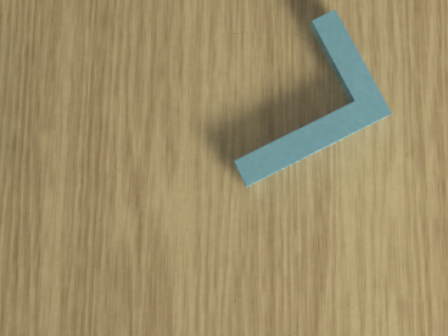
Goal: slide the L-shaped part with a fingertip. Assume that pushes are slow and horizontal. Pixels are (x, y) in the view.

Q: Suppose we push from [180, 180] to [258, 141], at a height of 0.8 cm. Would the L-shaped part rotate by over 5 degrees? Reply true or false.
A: false
